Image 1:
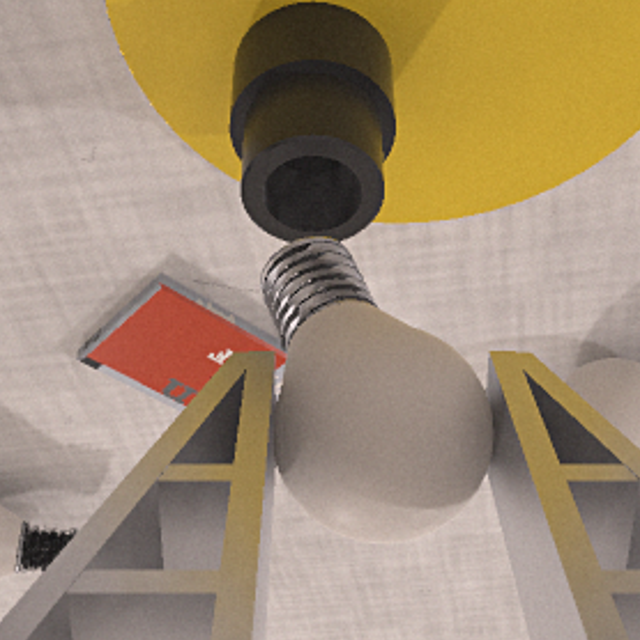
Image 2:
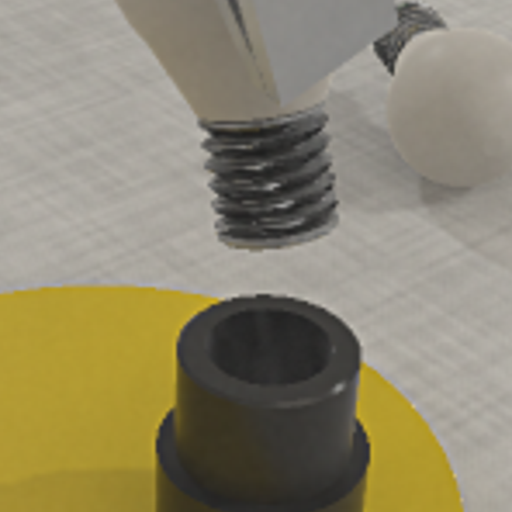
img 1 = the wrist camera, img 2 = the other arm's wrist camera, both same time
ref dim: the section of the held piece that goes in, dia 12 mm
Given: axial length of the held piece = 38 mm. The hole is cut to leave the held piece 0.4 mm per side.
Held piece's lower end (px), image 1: x=304, y=271
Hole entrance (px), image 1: x=312, y=195
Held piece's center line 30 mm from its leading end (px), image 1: x=394, y=459
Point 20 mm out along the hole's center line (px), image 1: x=312, y=308
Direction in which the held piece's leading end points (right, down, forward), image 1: [-0.32, -0.74, 0.59]
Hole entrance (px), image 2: x=269, y=346
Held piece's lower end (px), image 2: x=278, y=230
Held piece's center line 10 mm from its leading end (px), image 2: x=263, y=125
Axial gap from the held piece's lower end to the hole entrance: 14.3 mm
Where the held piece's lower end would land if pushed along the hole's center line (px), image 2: x=271, y=352
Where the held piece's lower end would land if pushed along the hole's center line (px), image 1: x=305, y=192

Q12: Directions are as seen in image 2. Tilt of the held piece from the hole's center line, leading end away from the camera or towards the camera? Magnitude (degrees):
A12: Towards, 15 deg

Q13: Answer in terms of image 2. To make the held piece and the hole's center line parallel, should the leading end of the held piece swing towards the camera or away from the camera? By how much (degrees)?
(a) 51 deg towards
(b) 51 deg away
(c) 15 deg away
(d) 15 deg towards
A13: c

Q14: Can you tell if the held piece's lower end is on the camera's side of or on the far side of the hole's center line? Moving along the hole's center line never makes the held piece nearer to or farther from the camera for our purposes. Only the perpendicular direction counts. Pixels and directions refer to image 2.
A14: Camera's side

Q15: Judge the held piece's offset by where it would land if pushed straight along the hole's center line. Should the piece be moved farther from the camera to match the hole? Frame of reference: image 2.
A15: Yes

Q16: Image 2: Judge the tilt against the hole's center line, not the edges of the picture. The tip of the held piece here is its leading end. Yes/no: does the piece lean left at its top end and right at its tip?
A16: yes

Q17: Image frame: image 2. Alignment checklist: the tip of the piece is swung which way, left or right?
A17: right

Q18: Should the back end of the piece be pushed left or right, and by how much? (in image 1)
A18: Left, 19°

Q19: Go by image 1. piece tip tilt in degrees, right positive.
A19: -19

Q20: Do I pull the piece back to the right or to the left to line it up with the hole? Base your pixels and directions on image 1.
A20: right

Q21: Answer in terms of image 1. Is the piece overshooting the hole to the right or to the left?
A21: left

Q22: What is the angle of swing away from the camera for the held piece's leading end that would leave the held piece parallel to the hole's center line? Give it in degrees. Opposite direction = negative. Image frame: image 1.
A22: -1
